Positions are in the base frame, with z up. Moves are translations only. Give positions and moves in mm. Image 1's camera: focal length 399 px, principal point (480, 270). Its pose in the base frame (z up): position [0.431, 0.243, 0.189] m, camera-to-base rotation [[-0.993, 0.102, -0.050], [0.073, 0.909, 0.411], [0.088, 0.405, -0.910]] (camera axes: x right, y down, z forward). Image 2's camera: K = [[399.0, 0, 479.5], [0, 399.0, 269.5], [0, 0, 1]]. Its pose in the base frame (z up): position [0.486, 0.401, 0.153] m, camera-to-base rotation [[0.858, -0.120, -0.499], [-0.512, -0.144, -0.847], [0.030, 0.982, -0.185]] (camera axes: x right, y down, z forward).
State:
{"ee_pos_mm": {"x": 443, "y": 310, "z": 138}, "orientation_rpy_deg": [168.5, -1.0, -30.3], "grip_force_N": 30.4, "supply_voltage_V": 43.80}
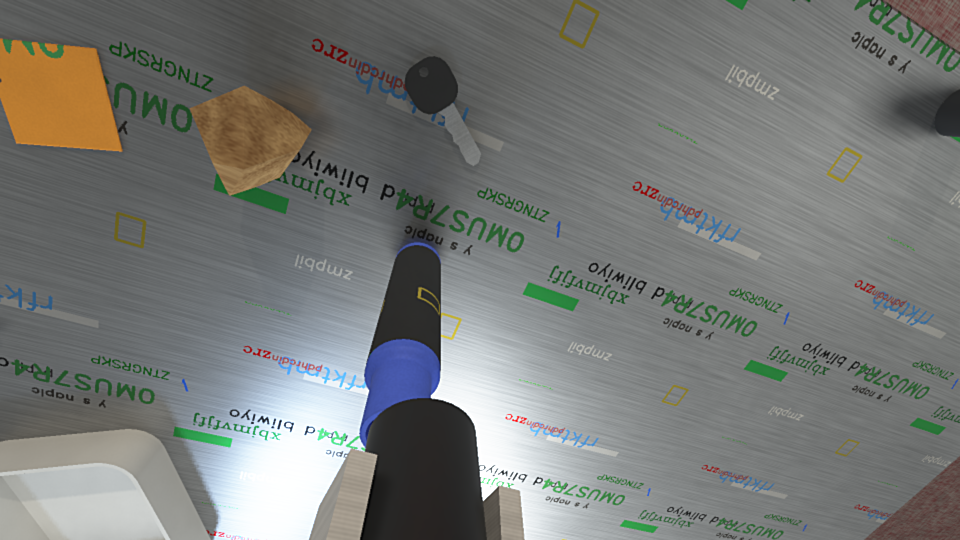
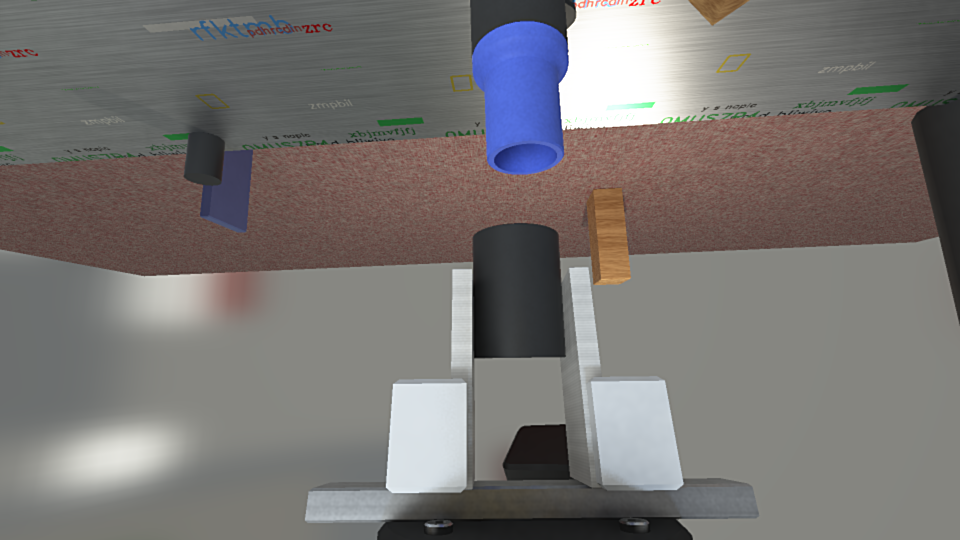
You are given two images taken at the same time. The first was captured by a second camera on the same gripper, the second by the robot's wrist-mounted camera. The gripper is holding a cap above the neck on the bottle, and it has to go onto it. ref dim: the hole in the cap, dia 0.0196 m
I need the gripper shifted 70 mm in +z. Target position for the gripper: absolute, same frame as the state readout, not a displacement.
{"x": 443, "y": 310, "z": 208}
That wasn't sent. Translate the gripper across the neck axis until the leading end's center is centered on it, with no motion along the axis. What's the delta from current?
{"x": 9, "y": 13, "z": 0}
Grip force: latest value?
30.4 N
